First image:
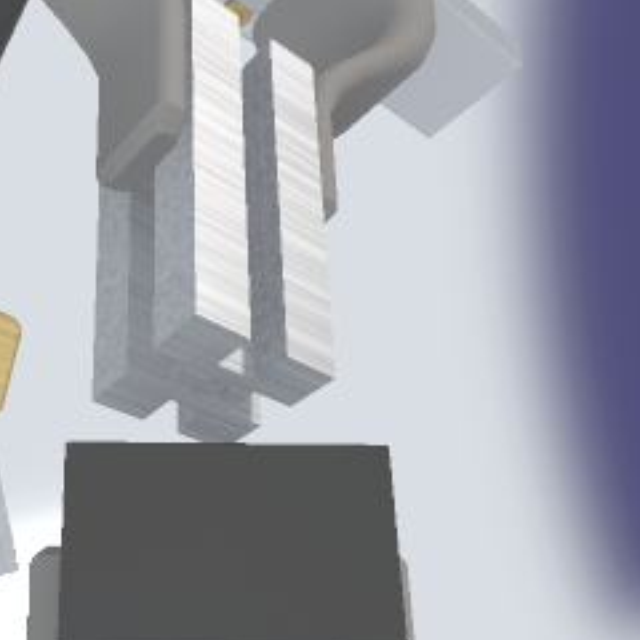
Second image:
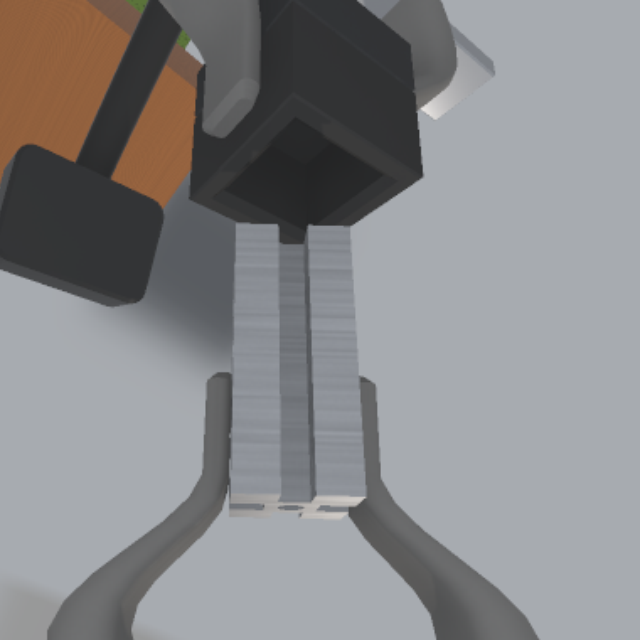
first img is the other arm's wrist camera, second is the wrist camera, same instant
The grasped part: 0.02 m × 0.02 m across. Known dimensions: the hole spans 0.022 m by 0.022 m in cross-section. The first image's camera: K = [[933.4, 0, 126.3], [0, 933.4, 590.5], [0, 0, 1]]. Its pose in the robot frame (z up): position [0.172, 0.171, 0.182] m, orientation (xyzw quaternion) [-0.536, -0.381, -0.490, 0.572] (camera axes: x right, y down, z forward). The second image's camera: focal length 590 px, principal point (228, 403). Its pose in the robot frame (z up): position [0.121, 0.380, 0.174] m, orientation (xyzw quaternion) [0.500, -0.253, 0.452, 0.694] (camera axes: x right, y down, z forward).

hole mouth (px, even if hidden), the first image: (212, 509)
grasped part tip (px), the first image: (210, 390)
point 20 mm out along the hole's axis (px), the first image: (209, 360)
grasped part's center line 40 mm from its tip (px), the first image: (205, 128)
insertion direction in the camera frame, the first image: [-0.01, 0.94, -0.34]
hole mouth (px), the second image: (302, 190)
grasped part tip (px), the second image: (286, 257)
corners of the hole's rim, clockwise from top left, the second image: (223, 197), (296, 128), (384, 182), (306, 238)
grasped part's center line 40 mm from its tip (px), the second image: (290, 460)
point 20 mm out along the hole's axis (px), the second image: (303, 279)
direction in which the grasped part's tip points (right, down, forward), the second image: [0.02, -0.94, 0.35]
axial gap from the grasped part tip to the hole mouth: 13 mm
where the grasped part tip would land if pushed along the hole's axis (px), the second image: (286, 200)
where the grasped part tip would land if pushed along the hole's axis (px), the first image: (213, 493)
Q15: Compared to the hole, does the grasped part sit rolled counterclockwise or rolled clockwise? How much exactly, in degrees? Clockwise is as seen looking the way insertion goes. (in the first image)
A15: counterclockwise, 33.9°
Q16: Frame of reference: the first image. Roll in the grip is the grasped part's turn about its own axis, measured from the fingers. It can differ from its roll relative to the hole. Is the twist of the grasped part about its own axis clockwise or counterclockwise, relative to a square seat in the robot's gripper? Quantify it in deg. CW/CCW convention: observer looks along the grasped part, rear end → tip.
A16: clockwise, 0.9°
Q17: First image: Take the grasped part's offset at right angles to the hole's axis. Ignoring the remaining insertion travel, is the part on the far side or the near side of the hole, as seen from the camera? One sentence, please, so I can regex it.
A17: It is on the near side.
